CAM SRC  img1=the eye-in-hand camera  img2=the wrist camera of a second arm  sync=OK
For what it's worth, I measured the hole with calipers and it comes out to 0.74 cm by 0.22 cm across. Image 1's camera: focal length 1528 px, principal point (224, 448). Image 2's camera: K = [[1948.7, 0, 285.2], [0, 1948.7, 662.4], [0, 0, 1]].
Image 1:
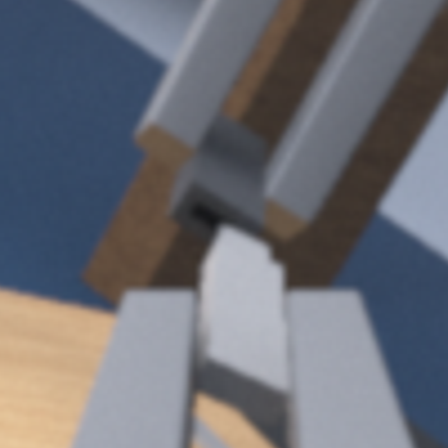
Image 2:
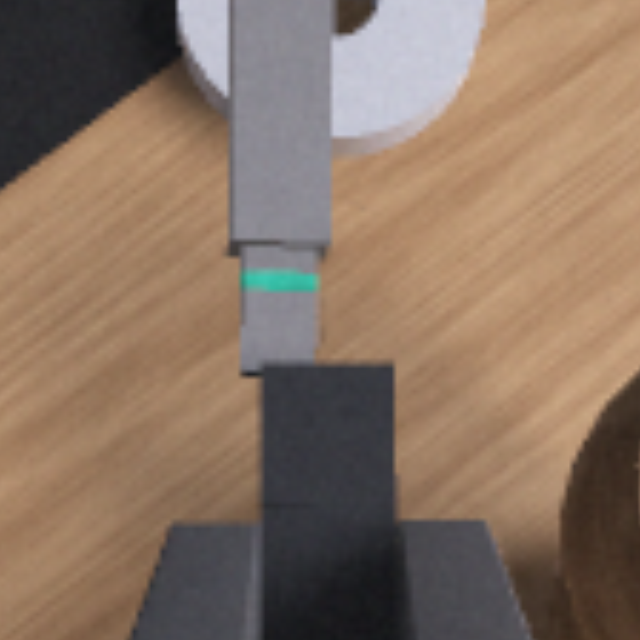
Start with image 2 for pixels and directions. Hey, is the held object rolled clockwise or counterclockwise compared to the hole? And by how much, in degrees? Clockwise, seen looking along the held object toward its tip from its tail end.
Counterclockwise, 7°

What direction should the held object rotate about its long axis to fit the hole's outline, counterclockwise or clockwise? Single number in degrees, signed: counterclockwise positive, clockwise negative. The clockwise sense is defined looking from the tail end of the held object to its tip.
-7

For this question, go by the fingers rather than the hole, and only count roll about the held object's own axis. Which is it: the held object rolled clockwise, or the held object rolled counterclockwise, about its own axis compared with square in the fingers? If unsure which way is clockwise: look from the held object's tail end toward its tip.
Clockwise

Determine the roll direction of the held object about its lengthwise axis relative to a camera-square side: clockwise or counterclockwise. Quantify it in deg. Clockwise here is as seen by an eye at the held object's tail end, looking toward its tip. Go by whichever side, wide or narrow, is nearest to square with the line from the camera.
Unclear from this view: probably between 18° clockwise and 18° counterclockwise. I'd look again from closer, or from another side.

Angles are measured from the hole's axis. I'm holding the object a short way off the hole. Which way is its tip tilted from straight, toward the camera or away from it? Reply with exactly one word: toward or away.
away

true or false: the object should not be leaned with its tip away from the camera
true
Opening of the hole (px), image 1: (216, 222)
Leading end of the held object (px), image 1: (243, 240)
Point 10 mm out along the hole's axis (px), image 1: (213, 246)
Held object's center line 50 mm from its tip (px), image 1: (241, 374)
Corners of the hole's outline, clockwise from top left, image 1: (197, 200), (244, 230), (234, 243), (187, 214)
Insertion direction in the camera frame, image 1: [0.03, -0.44, 0.90]
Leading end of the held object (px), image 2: (277, 375)
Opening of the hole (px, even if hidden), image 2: (327, 376)
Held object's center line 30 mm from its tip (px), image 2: (280, 53)
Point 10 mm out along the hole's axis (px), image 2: (326, 269)
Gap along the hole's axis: 0.2 mm
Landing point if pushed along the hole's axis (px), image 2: (277, 377)
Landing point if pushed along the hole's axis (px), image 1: (243, 239)
